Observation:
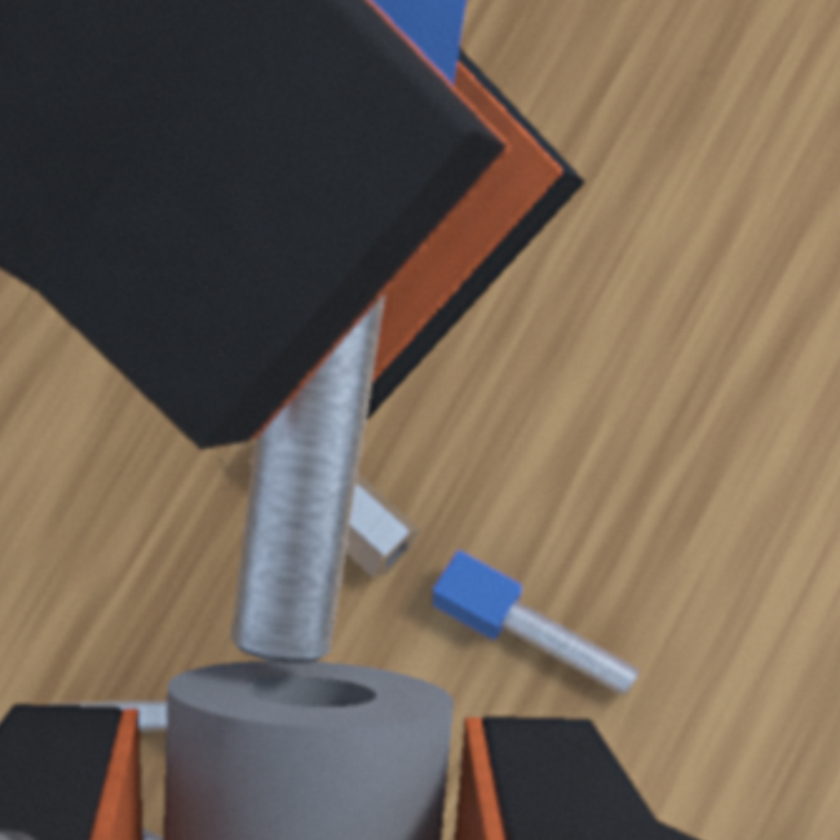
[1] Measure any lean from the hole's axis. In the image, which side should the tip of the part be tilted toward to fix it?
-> Right

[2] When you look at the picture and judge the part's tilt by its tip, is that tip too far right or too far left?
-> The tip is too far left.

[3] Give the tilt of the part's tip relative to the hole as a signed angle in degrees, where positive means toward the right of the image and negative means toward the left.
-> -5.0°

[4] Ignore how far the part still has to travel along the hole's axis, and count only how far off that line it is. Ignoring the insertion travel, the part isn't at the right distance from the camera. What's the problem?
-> It's too far from the camera.

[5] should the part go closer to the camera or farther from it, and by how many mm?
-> closer to the camera, 3.1 mm

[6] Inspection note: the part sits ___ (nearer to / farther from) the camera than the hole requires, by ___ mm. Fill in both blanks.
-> Farther from, 3.1 mm

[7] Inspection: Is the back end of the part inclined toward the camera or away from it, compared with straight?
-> The back end is inclined 3.5° toward the camera.

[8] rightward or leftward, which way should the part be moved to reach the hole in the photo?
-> rightward

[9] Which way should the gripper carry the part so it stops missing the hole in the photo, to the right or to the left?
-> It should carry it to the right.
